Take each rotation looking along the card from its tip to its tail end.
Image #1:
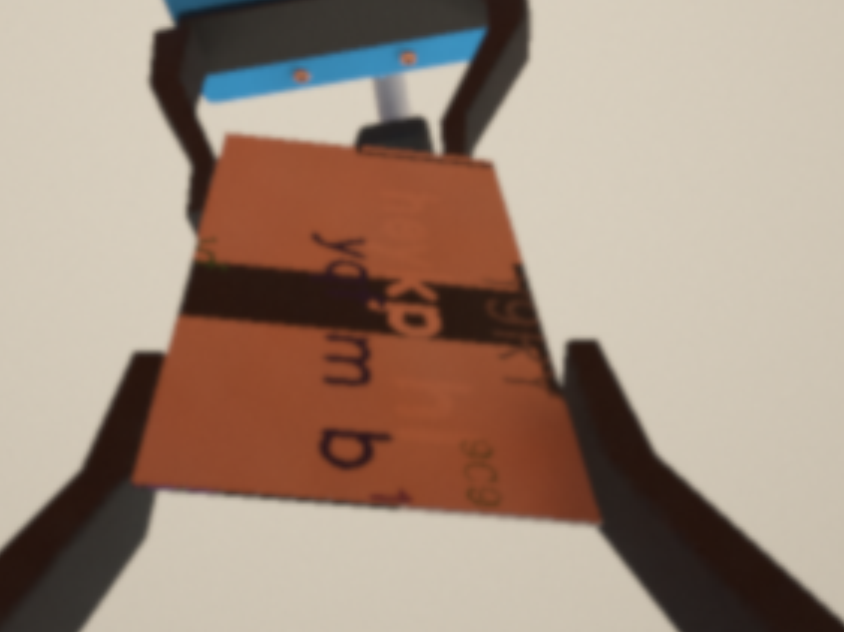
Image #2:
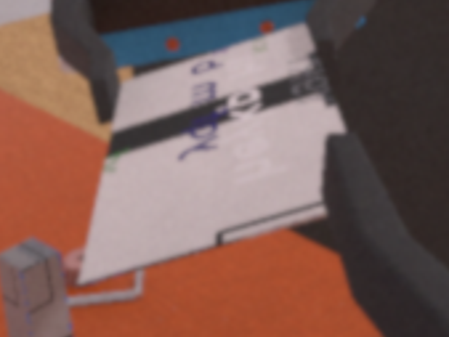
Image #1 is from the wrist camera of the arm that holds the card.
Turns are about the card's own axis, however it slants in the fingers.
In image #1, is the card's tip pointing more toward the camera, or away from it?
away
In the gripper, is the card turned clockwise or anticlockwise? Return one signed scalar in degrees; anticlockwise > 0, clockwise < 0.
9
